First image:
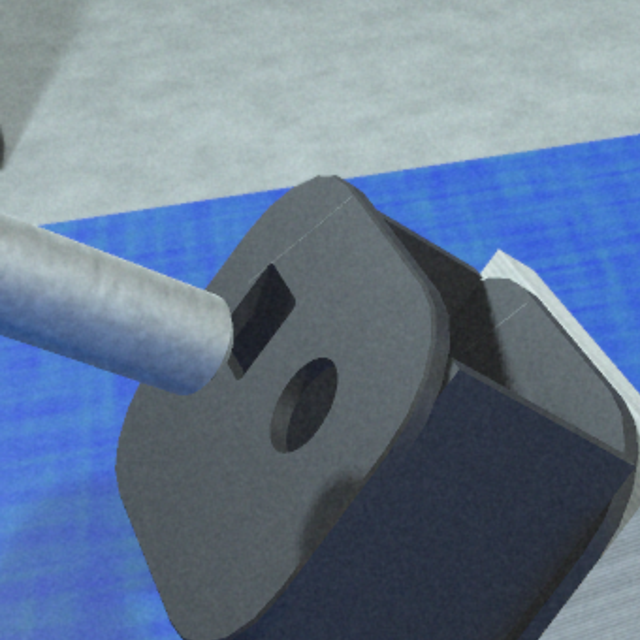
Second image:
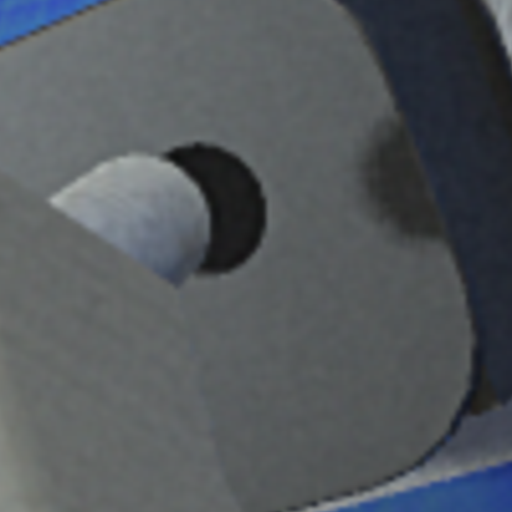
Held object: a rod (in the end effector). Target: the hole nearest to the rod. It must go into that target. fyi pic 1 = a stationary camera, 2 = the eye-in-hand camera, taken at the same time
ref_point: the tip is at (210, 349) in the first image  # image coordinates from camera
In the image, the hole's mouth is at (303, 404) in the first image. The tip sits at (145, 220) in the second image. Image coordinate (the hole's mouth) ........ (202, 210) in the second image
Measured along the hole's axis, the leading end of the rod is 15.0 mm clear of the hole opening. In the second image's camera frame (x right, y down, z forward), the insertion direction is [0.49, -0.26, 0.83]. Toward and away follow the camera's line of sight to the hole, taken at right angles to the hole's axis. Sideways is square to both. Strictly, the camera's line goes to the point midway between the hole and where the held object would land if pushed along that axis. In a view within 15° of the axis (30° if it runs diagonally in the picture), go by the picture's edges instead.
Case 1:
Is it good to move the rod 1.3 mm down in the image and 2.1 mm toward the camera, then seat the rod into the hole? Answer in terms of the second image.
No. That move goes the wrong way. Tilt the rod's tail end 4 deg up in the image and 9 deg away from the camera, pivoting on its tip. Shift the rod 1.3 mm down in the image and 2.1 mm away from the camera. Then guide it straight in.
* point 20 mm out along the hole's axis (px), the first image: (161, 332)
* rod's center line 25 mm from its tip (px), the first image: (16, 279)
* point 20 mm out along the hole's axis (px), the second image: (105, 256)
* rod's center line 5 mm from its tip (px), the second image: (130, 233)
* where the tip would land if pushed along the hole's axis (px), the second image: (216, 187)
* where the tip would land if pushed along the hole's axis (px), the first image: (315, 403)
